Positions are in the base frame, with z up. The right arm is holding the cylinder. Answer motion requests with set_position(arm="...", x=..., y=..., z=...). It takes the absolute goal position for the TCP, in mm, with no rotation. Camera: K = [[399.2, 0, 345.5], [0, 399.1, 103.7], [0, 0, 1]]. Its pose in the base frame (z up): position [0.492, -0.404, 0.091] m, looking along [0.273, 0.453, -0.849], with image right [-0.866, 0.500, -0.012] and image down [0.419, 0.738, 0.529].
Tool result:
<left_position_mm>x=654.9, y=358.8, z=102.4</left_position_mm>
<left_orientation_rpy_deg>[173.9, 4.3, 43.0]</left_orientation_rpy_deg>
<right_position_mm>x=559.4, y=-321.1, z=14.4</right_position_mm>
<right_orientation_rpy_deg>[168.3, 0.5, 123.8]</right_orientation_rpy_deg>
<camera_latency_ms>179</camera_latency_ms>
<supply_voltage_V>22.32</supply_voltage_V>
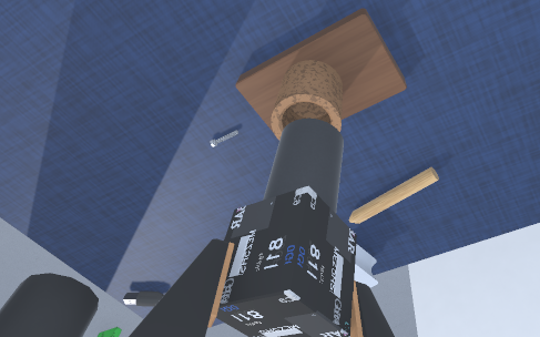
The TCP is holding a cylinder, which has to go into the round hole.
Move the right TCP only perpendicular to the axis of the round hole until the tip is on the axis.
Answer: set_position(arm="right", x=577.3, y=-306.0, z=14.4)
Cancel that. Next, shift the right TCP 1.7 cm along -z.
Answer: set_position(arm="right", x=559.4, y=-321.1, z=-2.6)
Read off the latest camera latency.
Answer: 179 ms
